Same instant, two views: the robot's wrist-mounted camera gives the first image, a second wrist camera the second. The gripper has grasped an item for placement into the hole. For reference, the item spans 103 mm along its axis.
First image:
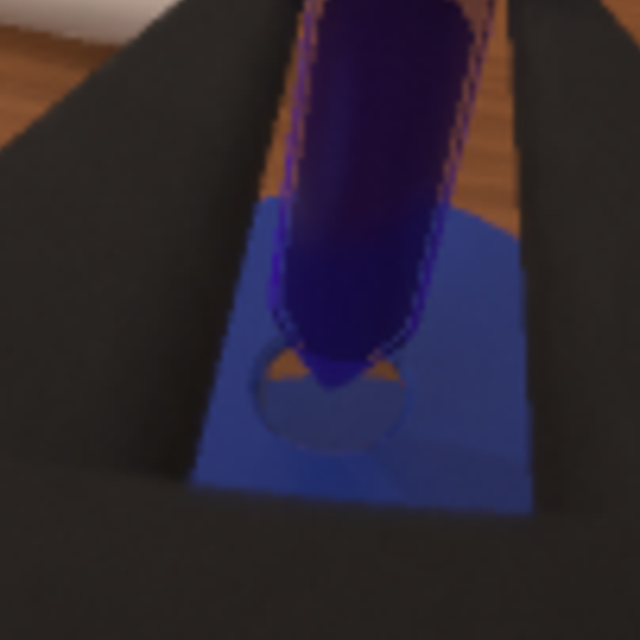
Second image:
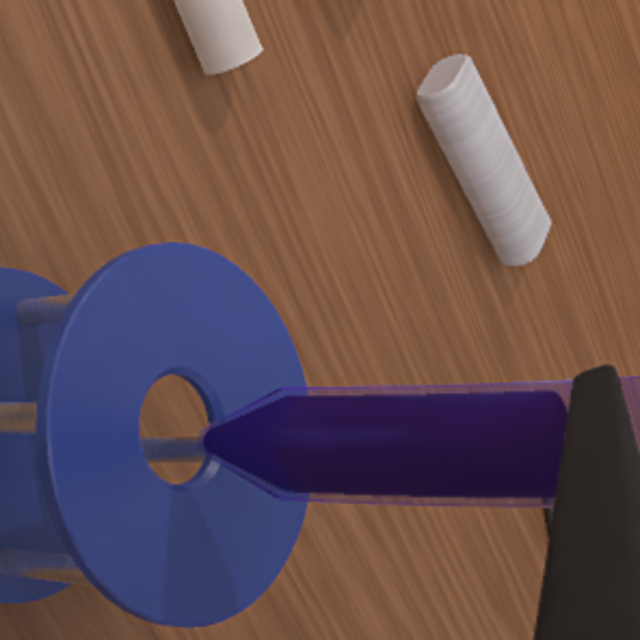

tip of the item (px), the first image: (331, 374)
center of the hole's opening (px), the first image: (332, 385)
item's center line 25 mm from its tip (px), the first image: (356, 245)
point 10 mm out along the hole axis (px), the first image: (335, 339)
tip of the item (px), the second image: (206, 441)
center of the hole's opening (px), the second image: (184, 429)
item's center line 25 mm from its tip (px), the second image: (343, 444)
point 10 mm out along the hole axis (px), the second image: (231, 428)
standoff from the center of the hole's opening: 6.8 mm
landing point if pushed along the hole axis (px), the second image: (174, 441)
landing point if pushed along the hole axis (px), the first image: (328, 405)

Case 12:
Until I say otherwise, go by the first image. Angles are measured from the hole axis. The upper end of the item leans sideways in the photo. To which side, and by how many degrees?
Right, 4°

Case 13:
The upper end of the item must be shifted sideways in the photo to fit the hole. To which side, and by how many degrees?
Left, 4°

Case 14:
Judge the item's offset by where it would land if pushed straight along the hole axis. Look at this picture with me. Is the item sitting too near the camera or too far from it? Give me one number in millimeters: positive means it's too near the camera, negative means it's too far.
+3.0 mm

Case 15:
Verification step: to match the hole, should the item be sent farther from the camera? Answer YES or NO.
YES

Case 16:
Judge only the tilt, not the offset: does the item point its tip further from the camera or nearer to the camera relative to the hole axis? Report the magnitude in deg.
0 deg
